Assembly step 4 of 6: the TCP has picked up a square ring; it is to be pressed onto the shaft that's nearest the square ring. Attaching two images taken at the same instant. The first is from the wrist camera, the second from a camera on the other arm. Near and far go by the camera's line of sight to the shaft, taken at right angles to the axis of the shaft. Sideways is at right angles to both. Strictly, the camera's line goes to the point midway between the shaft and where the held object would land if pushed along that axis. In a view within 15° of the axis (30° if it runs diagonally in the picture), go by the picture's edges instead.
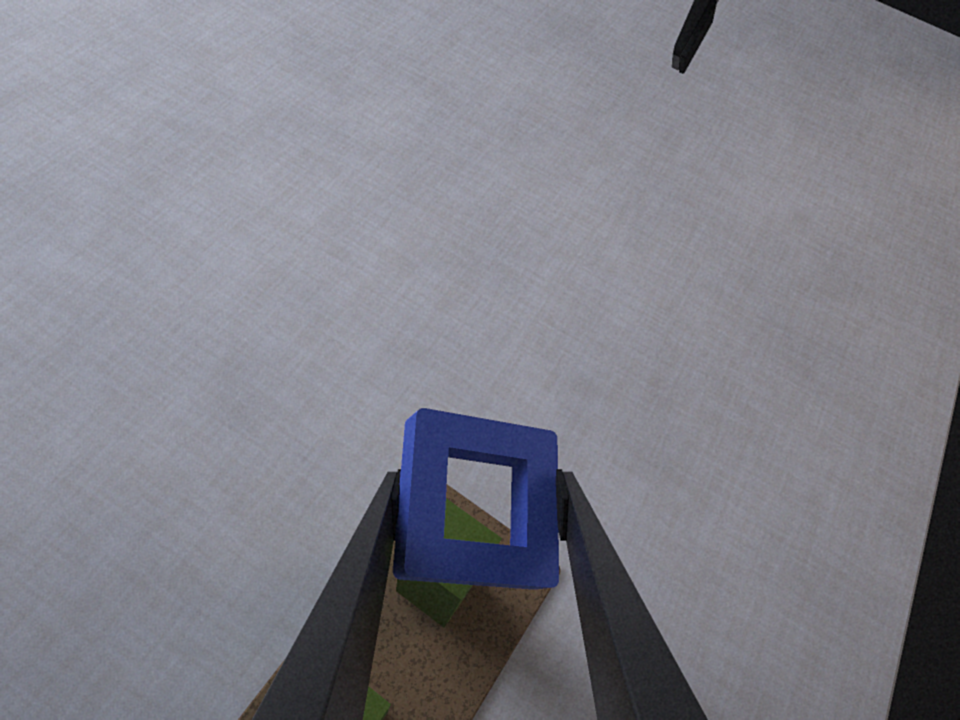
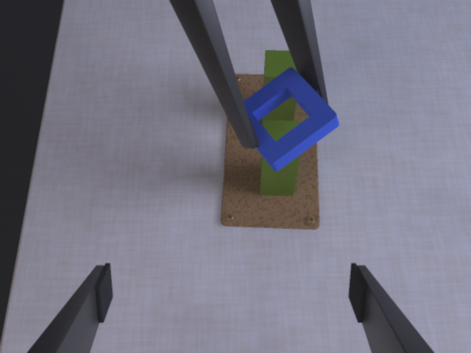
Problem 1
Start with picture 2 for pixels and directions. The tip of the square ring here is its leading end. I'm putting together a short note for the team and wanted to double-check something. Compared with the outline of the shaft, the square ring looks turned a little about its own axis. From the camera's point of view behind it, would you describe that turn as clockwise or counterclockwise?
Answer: Counterclockwise

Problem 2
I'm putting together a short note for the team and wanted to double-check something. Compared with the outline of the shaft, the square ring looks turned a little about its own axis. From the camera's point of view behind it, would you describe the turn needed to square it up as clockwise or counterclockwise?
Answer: Clockwise

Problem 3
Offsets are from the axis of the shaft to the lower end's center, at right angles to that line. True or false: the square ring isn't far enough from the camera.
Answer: True

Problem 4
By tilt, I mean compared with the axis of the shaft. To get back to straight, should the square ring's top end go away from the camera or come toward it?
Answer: Away

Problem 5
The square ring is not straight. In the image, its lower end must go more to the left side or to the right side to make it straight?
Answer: left

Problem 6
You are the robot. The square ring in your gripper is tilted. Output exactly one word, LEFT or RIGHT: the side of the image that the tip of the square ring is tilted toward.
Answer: RIGHT

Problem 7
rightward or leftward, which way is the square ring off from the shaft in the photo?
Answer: rightward
